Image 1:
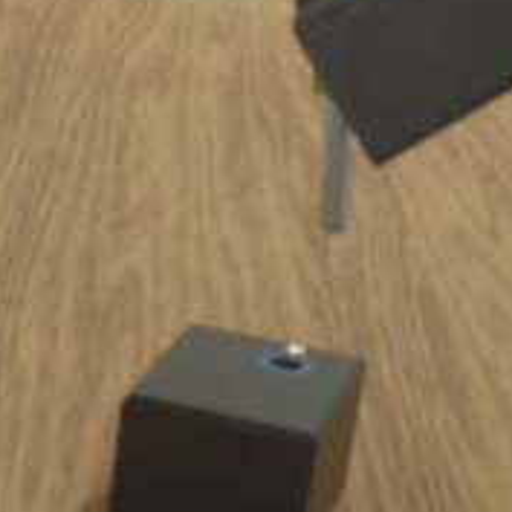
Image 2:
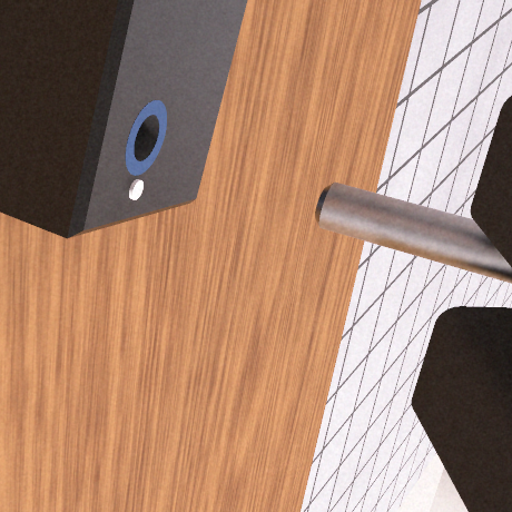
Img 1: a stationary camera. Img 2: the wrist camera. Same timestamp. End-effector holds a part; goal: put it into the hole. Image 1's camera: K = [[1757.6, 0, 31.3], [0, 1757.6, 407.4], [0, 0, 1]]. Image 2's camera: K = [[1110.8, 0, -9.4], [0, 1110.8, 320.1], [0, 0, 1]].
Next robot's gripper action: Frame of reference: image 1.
Swing the part's back end 6° right, pivoting on its tip. Move the part 3.5 mm left and 0.8 mm away from the camera. Then slide it straight in.
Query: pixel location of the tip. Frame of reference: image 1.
(335, 231)
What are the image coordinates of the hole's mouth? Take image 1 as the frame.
(286, 363)
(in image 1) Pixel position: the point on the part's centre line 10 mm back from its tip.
(338, 154)
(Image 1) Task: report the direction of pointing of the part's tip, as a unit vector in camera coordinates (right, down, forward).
[0.02, 0.92, 0.38]
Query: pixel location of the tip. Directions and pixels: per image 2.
(320, 203)
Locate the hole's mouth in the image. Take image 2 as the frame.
(146, 138)
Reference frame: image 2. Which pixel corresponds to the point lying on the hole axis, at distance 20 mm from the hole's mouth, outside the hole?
(344, 202)
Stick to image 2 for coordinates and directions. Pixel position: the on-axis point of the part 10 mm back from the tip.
(442, 237)
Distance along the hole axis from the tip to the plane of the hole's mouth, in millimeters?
19.1 mm
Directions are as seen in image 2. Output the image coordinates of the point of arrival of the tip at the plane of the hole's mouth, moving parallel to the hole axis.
(128, 139)
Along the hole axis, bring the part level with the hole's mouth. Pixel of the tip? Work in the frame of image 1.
(313, 370)
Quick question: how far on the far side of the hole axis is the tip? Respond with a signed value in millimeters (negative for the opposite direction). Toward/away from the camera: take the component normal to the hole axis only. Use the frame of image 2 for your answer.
-3.6
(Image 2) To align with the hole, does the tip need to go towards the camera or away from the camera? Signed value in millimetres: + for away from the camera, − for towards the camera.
+3.6
